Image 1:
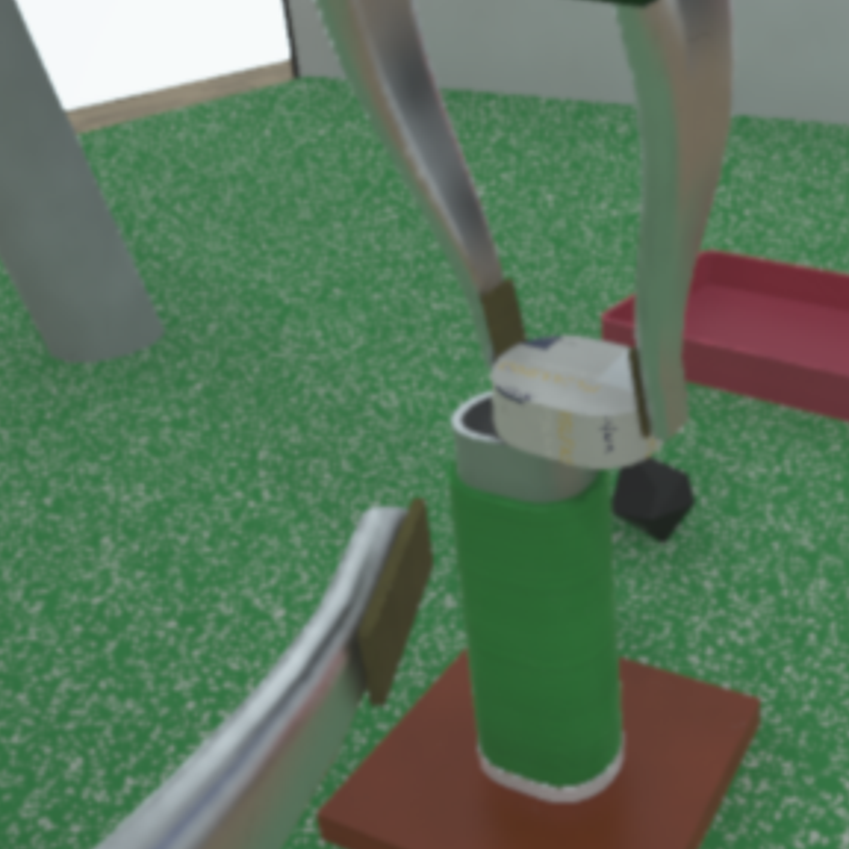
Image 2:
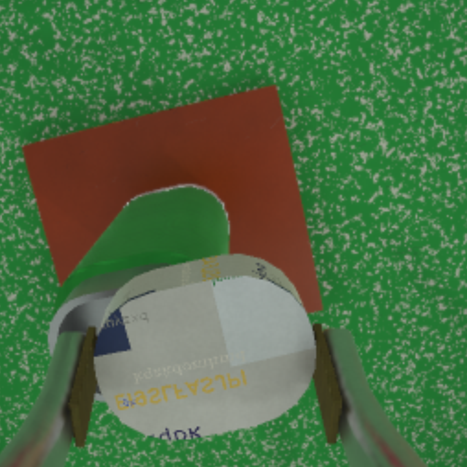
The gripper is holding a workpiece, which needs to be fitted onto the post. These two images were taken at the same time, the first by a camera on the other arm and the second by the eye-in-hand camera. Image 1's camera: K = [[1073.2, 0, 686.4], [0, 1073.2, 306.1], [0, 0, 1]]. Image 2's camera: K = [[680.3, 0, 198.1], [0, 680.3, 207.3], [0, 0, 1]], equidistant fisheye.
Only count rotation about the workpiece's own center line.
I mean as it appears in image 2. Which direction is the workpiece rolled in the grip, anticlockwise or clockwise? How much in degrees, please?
12° anticlockwise
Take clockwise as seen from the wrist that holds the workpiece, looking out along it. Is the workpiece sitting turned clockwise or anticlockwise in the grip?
anticlockwise
